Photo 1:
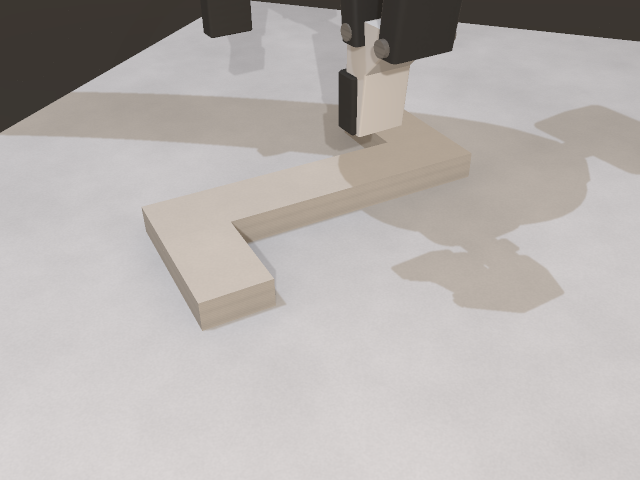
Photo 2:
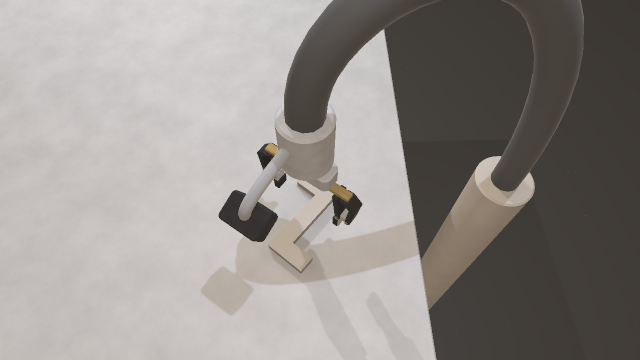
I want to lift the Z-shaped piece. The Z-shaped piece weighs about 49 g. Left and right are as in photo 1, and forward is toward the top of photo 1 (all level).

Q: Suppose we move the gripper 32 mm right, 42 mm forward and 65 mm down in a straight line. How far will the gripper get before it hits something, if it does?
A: About 71 mm
